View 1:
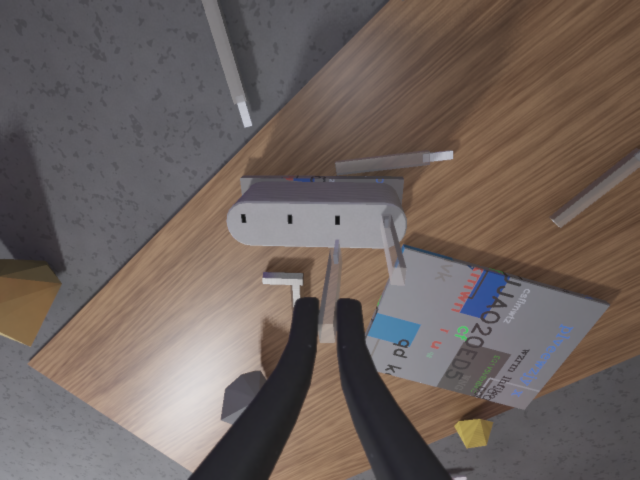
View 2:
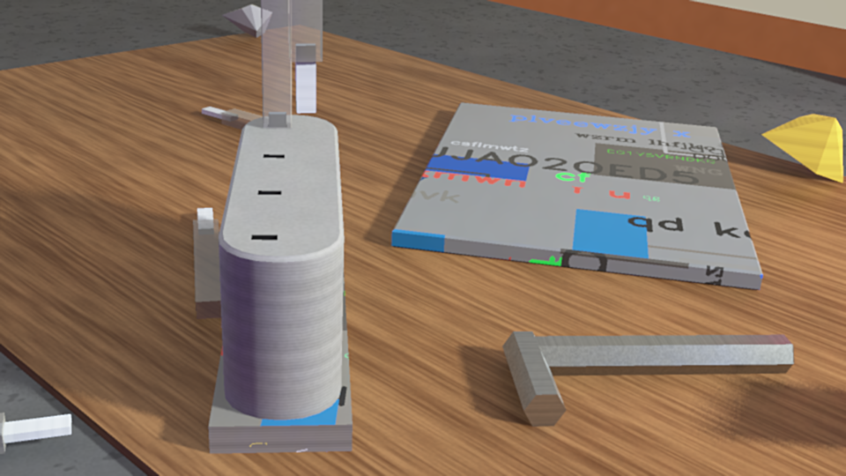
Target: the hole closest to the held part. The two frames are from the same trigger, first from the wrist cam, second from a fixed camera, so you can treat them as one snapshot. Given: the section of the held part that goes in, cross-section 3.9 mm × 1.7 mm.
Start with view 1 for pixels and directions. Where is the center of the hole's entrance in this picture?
[337, 220]
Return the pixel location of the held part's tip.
[337, 243]
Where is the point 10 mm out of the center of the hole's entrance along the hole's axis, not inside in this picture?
[336, 229]
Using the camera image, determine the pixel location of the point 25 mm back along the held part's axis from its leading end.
[333, 273]
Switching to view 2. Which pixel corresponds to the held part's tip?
[306, 111]
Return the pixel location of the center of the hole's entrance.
[273, 156]
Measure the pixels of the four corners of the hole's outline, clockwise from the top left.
[263, 154], [284, 154], [284, 158], [263, 157]
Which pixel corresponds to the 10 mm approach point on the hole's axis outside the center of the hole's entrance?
[273, 110]
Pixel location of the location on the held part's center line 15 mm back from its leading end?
[305, 40]
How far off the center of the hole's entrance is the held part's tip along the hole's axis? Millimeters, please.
10 mm
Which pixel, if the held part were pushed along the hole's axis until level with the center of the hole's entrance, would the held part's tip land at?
[306, 155]
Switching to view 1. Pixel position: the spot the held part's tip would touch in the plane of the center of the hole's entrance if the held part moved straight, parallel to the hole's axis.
[338, 234]
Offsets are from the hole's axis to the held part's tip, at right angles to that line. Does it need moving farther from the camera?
No.
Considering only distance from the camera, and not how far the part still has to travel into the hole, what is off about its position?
It is too far from the camera
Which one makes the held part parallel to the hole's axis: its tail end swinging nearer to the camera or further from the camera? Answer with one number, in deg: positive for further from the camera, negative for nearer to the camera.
0
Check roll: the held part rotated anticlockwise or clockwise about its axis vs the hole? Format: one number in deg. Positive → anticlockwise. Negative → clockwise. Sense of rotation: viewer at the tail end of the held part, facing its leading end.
6
